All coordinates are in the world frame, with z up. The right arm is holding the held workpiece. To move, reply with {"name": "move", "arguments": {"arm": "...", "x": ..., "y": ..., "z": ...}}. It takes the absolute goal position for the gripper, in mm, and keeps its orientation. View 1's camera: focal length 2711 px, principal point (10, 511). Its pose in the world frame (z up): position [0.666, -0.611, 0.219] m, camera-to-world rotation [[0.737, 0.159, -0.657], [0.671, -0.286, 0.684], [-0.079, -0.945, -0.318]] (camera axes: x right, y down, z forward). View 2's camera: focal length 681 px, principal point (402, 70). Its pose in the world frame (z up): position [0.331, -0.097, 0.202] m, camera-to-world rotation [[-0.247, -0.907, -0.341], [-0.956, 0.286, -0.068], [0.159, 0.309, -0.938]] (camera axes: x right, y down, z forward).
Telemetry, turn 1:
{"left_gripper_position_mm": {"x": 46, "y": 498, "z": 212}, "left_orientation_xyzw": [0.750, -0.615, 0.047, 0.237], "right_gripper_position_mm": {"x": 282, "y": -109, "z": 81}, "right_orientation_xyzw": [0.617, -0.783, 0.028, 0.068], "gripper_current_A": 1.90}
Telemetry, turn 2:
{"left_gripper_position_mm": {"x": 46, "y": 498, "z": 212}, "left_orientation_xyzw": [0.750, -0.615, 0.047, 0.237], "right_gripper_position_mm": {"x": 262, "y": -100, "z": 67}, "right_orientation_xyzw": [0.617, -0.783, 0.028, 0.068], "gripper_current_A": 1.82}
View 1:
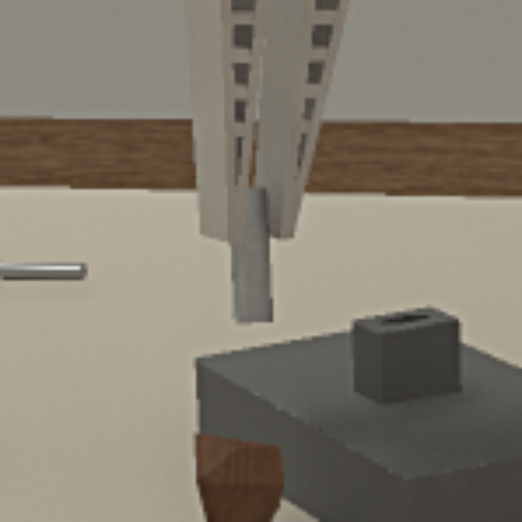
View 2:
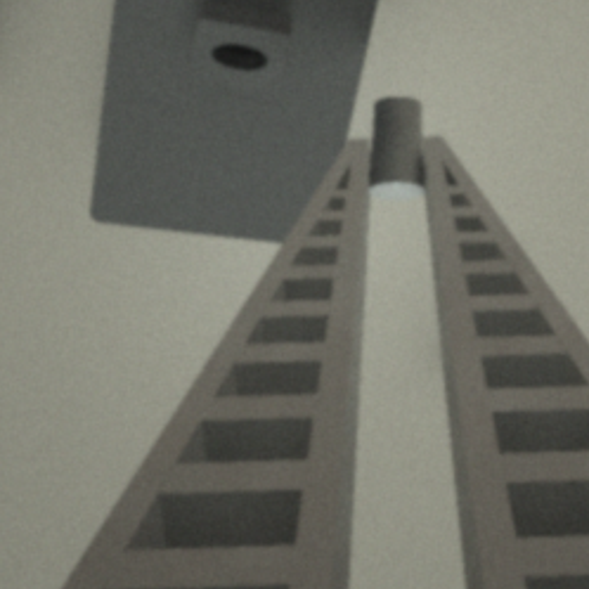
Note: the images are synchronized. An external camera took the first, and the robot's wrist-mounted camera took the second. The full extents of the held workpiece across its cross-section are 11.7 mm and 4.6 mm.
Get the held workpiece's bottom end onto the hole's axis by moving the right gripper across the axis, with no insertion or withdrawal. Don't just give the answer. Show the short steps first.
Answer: Now at {"x": 262, "y": -100, "z": 67}
Move by {"x": 22, "y": 33, "z": 0}
x: 262 + 22 = 284
y: -100 + 33 = -67
z: 67 + 0 = 67
Answer: {"name": "move", "arguments": {"arm": "right", "x": 284, "y": -67, "z": 67}}

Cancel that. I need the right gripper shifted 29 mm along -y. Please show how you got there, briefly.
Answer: Now at {"x": 262, "y": -100, "z": 67}
Move by {"x": 0, "y": -29, "z": 0}
x: 262 + 0 = 262
y: -100 - 29 = -129
z: 67 + 0 = 67
Answer: {"name": "move", "arguments": {"arm": "right", "x": 262, "y": -129, "z": 67}}
